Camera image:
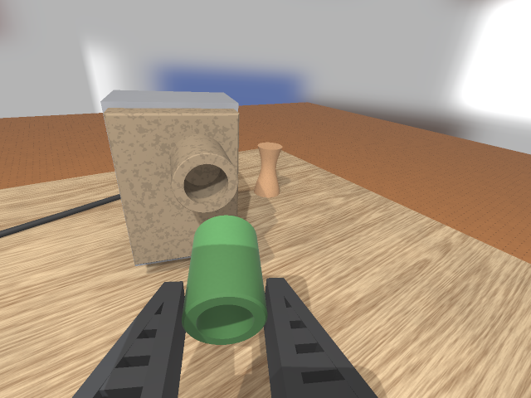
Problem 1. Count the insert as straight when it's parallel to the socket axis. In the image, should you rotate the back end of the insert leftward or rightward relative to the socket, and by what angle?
Rightward, 12°
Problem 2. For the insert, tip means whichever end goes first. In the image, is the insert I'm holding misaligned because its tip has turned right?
Yes
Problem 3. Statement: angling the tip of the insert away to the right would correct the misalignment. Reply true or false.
false
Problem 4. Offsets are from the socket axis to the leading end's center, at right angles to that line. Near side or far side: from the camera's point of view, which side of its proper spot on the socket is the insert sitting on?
Near side
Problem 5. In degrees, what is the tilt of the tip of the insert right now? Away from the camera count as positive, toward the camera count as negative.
-2°
